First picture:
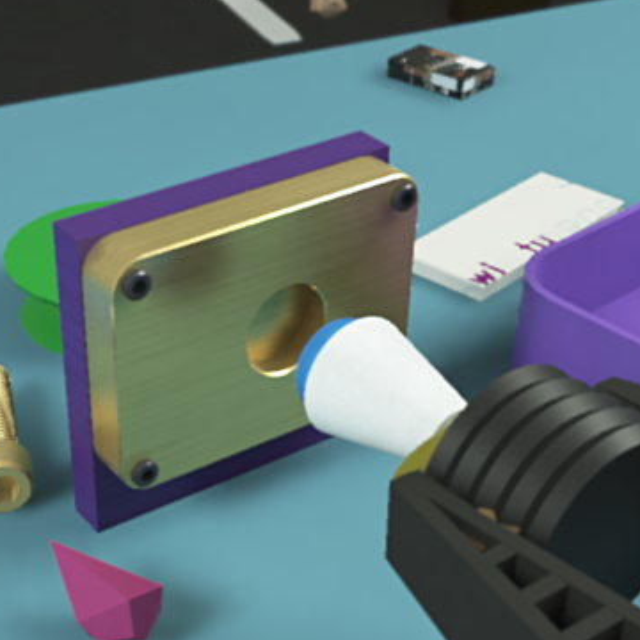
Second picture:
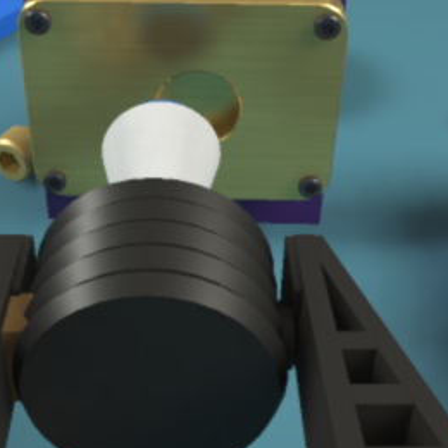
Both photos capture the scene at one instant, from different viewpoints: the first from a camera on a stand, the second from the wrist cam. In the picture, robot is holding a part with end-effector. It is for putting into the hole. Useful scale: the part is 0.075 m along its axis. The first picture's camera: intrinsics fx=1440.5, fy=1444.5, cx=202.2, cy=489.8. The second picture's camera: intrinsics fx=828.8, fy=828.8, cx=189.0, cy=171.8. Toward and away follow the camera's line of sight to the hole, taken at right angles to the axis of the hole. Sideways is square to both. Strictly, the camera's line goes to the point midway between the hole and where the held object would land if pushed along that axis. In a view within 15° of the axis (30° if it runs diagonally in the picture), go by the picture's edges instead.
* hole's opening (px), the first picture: [287, 330]
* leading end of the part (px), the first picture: [333, 363]
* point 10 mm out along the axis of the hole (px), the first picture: [314, 349]
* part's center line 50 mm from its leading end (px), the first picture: [507, 473]
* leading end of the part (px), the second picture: [162, 138]
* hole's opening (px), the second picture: [197, 109]
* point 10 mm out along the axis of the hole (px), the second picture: [196, 130]
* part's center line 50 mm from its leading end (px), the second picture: [155, 283]
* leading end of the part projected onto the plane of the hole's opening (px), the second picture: [167, 82]
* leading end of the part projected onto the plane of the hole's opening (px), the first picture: [259, 309]
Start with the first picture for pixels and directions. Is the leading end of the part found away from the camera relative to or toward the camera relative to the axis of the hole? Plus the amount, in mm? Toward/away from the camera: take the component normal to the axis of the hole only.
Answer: toward, 10.8 mm
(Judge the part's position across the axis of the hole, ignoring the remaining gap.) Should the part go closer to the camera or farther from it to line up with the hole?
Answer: Farther
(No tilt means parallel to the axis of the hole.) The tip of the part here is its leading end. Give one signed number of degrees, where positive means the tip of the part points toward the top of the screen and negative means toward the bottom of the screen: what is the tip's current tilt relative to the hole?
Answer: -3
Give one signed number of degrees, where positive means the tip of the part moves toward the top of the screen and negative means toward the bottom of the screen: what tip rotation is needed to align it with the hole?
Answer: 3
